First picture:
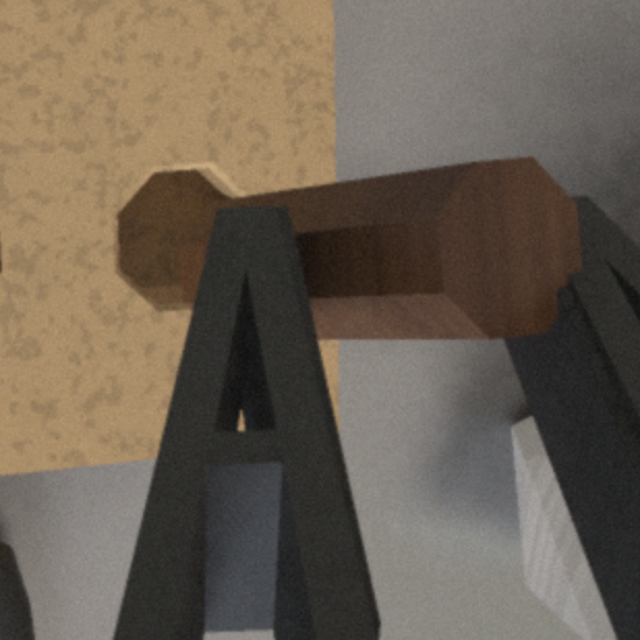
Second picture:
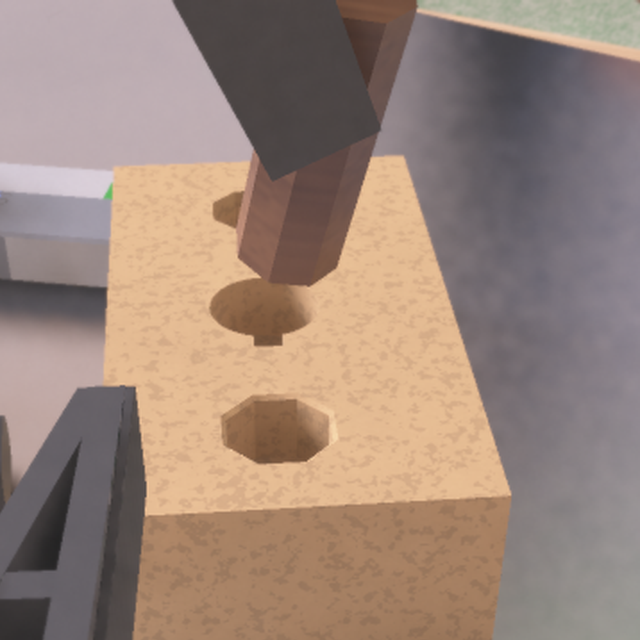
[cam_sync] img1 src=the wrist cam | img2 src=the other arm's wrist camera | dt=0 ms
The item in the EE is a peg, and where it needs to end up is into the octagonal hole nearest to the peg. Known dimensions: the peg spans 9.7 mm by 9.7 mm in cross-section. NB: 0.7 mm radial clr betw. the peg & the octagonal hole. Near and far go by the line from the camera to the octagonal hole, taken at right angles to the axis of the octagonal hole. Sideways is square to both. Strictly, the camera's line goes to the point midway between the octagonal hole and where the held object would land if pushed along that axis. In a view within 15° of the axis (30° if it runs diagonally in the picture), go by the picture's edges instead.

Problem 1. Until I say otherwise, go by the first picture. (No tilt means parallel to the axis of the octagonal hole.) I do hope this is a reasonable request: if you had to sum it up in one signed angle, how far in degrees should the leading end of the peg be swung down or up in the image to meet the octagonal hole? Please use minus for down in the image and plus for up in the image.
+17°
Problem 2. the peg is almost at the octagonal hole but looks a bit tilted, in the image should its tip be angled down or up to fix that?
its tip should be angled up.
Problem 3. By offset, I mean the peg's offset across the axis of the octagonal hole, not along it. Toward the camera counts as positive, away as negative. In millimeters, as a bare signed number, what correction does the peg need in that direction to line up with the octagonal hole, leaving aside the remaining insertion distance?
-2
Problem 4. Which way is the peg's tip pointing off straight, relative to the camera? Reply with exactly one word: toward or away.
toward
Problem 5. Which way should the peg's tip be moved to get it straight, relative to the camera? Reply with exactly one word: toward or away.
away
